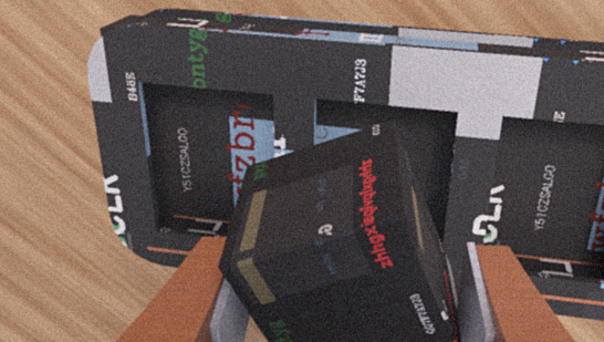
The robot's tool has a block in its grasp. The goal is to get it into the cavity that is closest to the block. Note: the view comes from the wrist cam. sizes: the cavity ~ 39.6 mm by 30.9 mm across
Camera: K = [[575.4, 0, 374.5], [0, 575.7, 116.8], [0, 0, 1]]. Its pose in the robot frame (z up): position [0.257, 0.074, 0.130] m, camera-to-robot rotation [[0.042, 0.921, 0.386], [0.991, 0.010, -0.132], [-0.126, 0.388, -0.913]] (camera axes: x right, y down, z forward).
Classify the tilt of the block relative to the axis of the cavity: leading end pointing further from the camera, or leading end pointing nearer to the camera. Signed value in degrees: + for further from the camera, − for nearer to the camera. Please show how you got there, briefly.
If it were straight, the block would be seen about 34° from end-on
It's seen about 40° from end-on
Its back end leans 40 - 34 = 6° further from the camera, so its leading end points nearer to the camera
Answer: -6
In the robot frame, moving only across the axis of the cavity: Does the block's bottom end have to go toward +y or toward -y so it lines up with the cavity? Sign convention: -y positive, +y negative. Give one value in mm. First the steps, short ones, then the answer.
Move to the right ≈ 3.4 mm, along [0.26, 0.97, 0.00]
Move further from the camera ≈ 6.5 mm, along [0.97, -0.26, 0.00]
y: 3.4 × 0.97 + 6.5 × -0.26 = 1.6 mm
Answer: -1.6
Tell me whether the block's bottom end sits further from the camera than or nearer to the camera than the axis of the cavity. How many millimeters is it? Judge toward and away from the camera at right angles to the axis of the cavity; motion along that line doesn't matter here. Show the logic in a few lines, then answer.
Leading end at (355, 217), cavity at (380, 185)
Gap along the axis ≈ 24.5 mm
Pushed straight in, it lands at (372, 157)
Its miss has a component of 25.4 px nearer to the camera
Scale that way ≈ 3.9 px/mm
Offset = 25.4 / 3.9 = 6.5 mm
Answer: 6.5 mm nearer
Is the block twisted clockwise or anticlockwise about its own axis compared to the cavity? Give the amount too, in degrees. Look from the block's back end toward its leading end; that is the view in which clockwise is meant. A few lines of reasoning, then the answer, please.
Across its leading end, its midline runs from (291, 236) to (421, 198)
Matched to the cavity, that would run from (285, 216) to (424, 218)
So it's rolled about 22° anticlockwise
Answer: 22 deg anticlockwise
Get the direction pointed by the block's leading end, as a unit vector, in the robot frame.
[-0.13, -0.15, -0.98]
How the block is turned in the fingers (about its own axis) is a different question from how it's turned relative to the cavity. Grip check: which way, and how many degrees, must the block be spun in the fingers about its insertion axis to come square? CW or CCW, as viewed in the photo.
CW 22°
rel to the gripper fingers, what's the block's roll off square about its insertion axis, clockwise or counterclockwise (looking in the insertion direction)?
counterclockwise
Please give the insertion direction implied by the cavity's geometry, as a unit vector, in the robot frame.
[0.00, 0.00, -1.00]
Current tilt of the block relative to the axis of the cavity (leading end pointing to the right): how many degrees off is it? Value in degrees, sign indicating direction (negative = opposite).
-10
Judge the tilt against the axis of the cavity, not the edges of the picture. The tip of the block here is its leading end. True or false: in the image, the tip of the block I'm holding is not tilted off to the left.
False
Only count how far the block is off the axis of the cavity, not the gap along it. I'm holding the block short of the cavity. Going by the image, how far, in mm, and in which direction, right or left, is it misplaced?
3.4 mm, left
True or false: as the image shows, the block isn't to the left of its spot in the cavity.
False
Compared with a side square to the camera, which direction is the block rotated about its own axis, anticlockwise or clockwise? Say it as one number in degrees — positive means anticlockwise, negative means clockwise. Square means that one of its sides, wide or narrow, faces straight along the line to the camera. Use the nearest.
20
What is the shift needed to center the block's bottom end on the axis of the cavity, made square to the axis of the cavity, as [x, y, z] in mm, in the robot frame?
[7.2, 1.6, 0.0]
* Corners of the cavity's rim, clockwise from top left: (314, 98), (458, 111), (440, 264), (313, 249)
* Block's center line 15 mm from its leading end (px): (355, 278)
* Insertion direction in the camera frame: [0.13, -0.39, 0.91]
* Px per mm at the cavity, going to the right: 4.4
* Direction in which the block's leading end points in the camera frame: [-0.03, -0.50, 0.87]
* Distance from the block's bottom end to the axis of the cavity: 7.3 mm
